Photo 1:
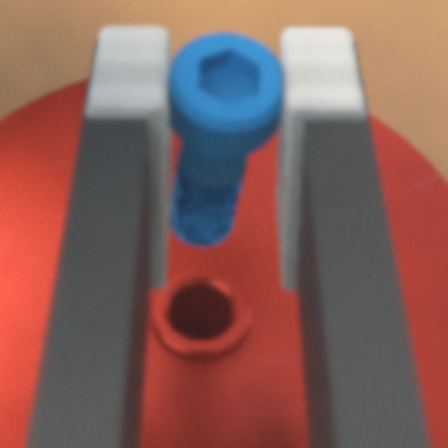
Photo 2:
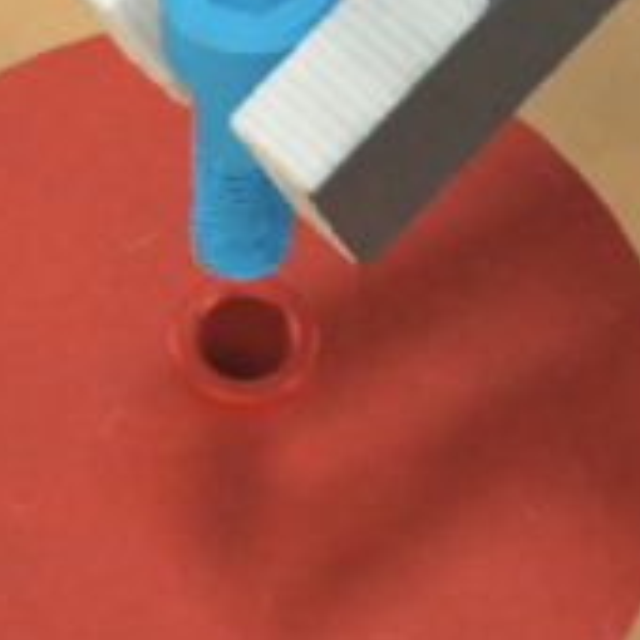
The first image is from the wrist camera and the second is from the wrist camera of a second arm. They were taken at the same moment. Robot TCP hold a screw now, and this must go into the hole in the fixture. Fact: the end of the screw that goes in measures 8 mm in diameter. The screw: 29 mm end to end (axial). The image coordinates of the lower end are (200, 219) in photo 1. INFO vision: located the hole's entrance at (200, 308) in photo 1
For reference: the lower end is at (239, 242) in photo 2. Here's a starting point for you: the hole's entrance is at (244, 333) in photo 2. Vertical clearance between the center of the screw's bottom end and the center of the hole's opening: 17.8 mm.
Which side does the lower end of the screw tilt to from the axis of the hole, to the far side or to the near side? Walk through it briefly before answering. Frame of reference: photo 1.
If it were straight, the screw would be seen about 35° from end-on
It's seen about 30° from end-on
Its back end leans 35 - 30 = 5° to the near side, so its lower end points to the far side
So: far side
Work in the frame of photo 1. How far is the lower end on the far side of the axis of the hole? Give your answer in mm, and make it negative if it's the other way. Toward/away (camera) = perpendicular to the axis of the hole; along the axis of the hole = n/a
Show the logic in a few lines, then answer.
Photo 1: lower end at (200, 219), hole at (200, 308)
Photo 2: lower end at (239, 242), hole at (244, 333)
Let g be the gap along the axis, d the offset away from photo 1's camera, and s the offset to the right in photo 1
s ≈ -0.7 mm
In photo 1 it looks 10.5 mm out along the axis: 0.52 g + 0.85 d = 10.5
In photo 2 it looks 7.3 mm out along the axis: 0.48 g - 0.59 d + 0.65 s = 7.3
Solving: g = 17.9 mm, d = 1.4 mm
So: 1.4
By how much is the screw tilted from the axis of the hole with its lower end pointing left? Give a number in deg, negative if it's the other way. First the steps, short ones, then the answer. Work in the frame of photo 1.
Lower end at (200, 219)
20 mm back along its center line: (219, 126)
If it were straight, that would be at (206, 112)
The difference has a component of 13.6 px right
At about 9.28 px/mm, that's 13.6 / 9.28 = 1.5 mm
Its back end leans asin(1.5 / 20) = 4° that way, so its lower end points left
So: 4
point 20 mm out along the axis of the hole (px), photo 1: (206, 219)
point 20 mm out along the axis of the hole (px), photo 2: (247, 213)
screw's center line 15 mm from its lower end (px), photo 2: (244, 118)
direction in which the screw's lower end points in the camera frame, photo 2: [0.02, 0.64, 0.76]
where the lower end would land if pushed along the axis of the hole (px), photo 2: (237, 348)
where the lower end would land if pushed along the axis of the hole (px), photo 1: (196, 299)
